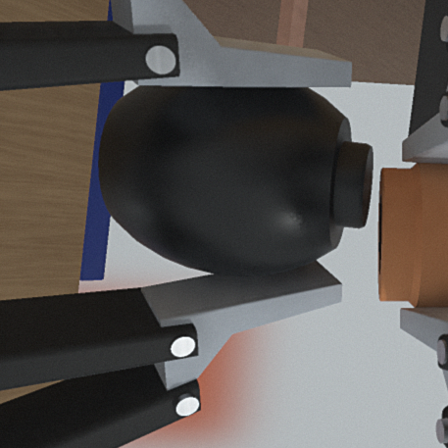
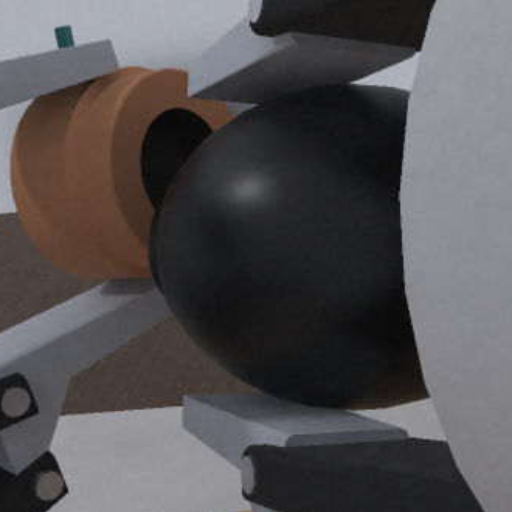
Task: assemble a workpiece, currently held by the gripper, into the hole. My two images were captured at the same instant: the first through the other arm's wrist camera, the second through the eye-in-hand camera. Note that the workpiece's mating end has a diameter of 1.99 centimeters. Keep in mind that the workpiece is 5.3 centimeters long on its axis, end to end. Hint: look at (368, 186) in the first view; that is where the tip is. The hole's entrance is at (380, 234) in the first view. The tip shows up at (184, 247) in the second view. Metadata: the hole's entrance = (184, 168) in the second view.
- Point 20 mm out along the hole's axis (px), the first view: (297, 233)
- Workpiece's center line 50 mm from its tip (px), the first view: (147, 162)
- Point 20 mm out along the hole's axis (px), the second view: (278, 156)
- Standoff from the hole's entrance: 3.2 mm
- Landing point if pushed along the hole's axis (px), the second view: (170, 248)
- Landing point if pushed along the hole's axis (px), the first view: (382, 187)
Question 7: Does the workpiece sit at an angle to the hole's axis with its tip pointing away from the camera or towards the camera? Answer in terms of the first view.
Towards
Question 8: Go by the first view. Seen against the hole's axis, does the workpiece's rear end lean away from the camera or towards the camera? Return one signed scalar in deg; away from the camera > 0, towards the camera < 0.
7
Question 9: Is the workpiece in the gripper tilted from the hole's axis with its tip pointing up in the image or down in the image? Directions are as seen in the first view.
Down
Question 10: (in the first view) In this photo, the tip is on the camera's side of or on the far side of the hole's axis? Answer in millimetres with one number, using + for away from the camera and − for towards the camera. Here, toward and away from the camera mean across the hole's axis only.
-8.2
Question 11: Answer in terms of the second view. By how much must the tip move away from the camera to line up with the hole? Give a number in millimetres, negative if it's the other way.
5.3
